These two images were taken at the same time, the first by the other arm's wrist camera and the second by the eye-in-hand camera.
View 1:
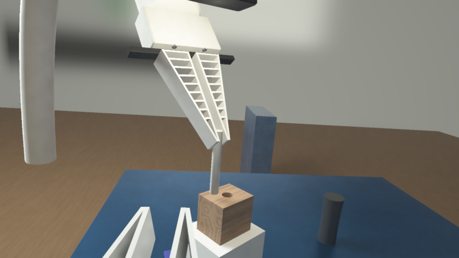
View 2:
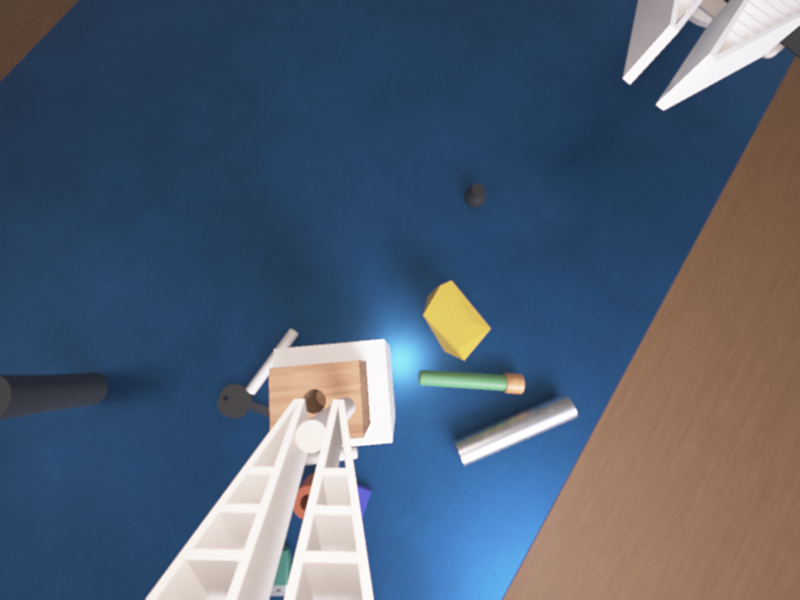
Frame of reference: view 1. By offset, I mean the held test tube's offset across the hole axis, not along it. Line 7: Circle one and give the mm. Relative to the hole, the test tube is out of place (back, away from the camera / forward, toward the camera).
Forward, toward the camera, 8.5 mm
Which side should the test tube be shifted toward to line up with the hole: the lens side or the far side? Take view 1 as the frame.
the far side
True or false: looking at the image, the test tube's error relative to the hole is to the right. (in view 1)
False
